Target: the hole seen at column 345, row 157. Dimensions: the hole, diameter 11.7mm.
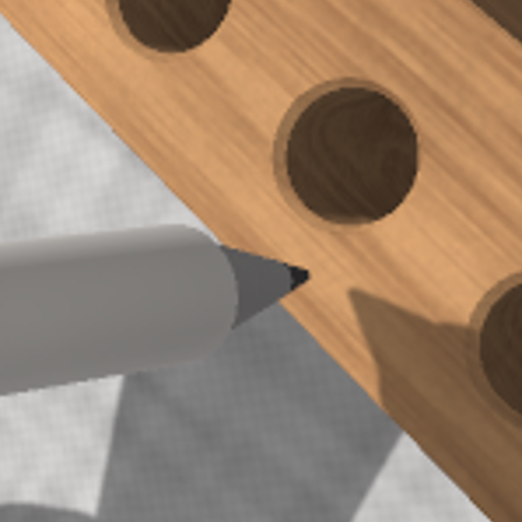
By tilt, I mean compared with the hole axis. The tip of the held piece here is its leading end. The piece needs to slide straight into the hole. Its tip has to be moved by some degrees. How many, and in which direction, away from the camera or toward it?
4 degrees, away from the camera.

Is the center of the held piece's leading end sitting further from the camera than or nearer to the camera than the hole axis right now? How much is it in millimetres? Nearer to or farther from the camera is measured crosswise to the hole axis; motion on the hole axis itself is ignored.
Further, 3 mm
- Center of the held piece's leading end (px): (304, 275)
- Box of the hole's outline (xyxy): [281, 87, 414, 226]
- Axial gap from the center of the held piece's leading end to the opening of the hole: 4 mm
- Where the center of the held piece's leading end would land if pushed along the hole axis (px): (329, 271)
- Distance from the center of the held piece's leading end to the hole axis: 10 mm
